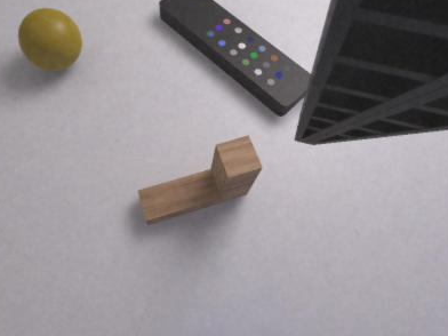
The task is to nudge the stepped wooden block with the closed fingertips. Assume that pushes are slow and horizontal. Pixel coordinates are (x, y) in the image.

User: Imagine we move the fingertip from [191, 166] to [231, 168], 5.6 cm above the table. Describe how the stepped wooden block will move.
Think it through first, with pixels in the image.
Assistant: In the image, it goes mostly right.
The center of mass is at [211, 182]. Projected to the push's height, it's at [214, 167].
The push's line passes through the center of mass.
Pushing right, through the center of mass, slides it with almost no turn.
Answer: It slides along with almost no turn.
